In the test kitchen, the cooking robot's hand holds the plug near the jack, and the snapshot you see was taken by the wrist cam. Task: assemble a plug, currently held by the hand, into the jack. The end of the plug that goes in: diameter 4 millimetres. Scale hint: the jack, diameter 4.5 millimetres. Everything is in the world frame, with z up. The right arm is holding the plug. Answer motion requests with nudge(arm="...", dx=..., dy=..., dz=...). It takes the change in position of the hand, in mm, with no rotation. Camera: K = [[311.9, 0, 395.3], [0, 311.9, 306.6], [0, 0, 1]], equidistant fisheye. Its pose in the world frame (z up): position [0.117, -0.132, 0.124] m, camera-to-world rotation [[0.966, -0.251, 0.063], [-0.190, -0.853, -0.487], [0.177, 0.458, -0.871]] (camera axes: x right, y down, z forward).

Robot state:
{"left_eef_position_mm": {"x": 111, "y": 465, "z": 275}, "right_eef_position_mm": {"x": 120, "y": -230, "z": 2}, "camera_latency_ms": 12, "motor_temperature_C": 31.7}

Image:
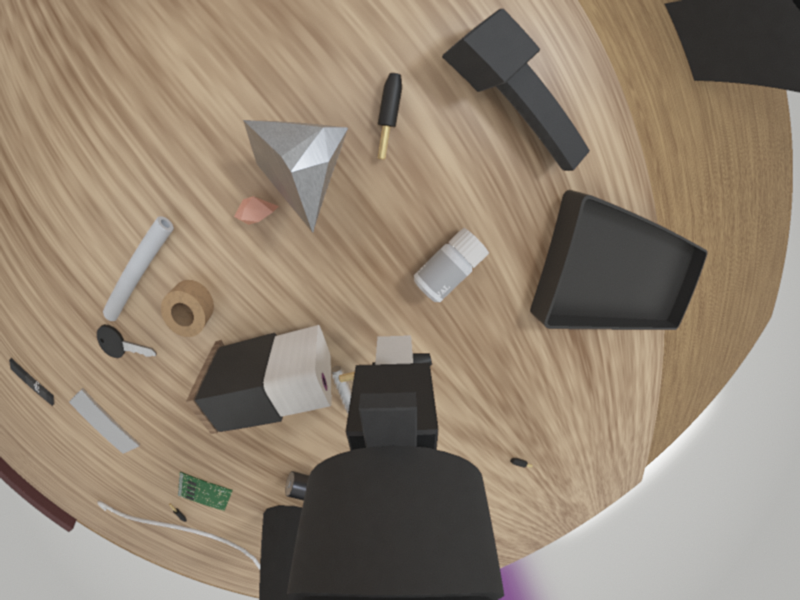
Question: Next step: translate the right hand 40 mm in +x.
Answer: nudge(arm="right", dx=40, dy=0, dz=0)

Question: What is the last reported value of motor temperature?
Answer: 31.7 C
